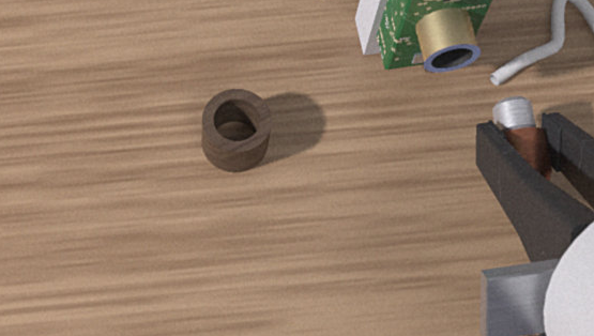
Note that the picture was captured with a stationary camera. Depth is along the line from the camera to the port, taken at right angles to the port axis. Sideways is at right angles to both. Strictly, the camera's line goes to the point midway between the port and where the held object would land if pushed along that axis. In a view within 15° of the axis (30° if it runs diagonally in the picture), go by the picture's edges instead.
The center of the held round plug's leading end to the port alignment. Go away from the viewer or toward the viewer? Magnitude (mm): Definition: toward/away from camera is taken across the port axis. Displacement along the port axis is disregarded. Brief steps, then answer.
Tip at (510, 101), port at (452, 58)
Gap along the axis ≈ 7.6 mm
Pushed straight in, it lands at (505, 83)
Its miss has a component of 38.5 px away from the viewer
Scale that way ≈ 1.11 px/mm
Offset = 38.5 / 1.11 = 34.7 mm
Final answer: toward, 34.7 mm

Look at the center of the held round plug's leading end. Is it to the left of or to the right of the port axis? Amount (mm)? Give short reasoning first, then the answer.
Tip at (510, 101), port at (452, 58)
Gap along the axis ≈ 7.6 mm
Pushed straight in, it lands at (505, 83)
Its miss has a component of 44.9 px to the right
Scale that way ≈ 2.85 px/mm
Offset = 44.9 / 2.85 = 15.8 mm
Final answer: right, 15.8 mm

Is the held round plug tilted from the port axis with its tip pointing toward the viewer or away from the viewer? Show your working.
Tip at (510, 101)
20 mm back along its center line: (520, 151)
If it were straight, that would be at (524, 149)
The difference has a component of 1.3 px away from the viewer
At about 0.92 px/mm, that's 1.3 / 0.92 = 1.4 mm
Its back end leans asin(1.4 / 20) = 4° that way, so its tip points toward the viewer
Final answer: toward

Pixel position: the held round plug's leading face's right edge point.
(524, 98)

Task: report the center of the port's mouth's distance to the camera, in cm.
43.0 cm

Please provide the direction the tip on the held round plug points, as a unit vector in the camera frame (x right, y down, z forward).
[-0.10, -0.96, 0.28]
